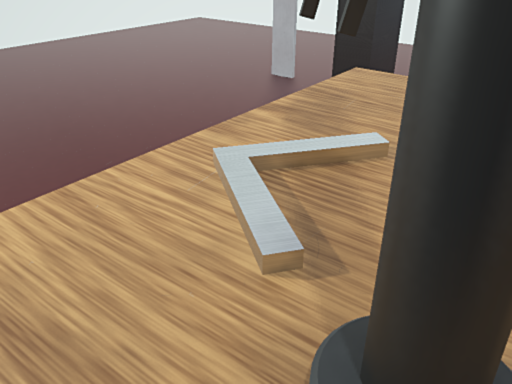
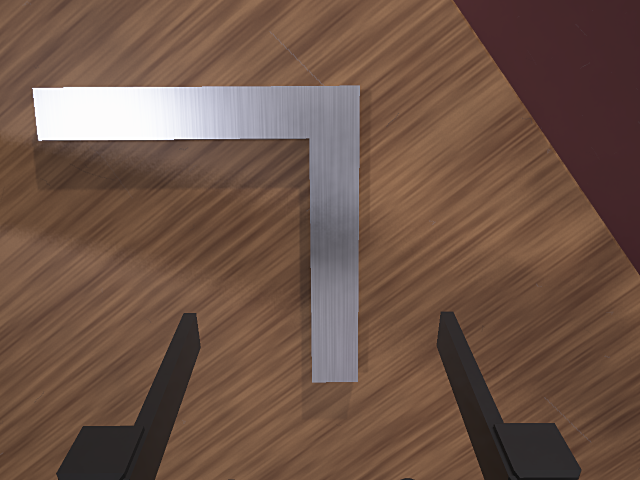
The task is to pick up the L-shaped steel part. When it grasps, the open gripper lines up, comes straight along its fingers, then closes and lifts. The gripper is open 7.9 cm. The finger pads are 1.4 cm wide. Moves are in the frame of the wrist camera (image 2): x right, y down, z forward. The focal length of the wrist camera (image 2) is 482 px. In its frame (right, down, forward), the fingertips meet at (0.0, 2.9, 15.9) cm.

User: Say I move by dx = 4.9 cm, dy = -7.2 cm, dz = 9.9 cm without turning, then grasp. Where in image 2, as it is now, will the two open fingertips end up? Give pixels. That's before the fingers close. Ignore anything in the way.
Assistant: (336, 161) and (483, 160)

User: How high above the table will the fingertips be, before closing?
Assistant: 1.1 cm

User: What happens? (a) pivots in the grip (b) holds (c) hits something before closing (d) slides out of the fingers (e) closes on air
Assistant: c
